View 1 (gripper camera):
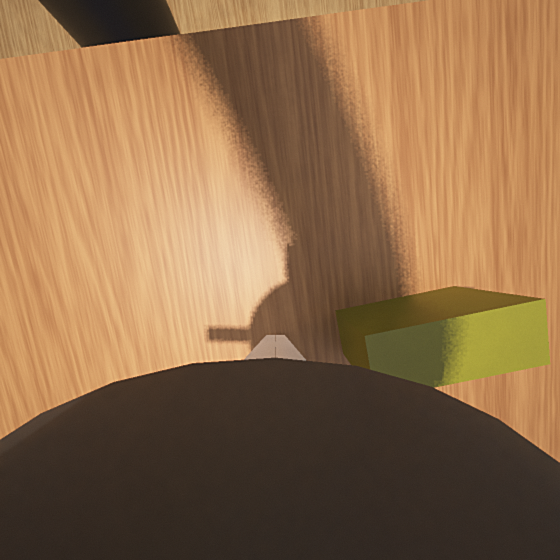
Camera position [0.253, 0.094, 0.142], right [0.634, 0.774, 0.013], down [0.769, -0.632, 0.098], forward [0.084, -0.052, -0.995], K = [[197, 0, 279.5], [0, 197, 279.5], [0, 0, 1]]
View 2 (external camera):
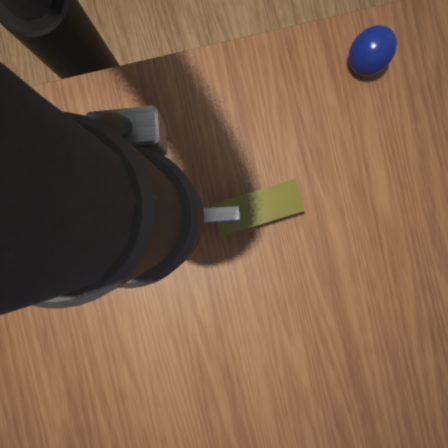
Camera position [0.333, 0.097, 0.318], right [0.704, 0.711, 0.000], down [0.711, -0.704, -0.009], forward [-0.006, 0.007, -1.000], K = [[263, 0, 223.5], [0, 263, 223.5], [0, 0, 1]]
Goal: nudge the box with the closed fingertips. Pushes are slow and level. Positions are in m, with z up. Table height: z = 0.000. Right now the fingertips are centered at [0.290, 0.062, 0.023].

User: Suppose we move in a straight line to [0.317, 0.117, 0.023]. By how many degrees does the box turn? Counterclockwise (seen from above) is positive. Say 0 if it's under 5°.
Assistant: -12
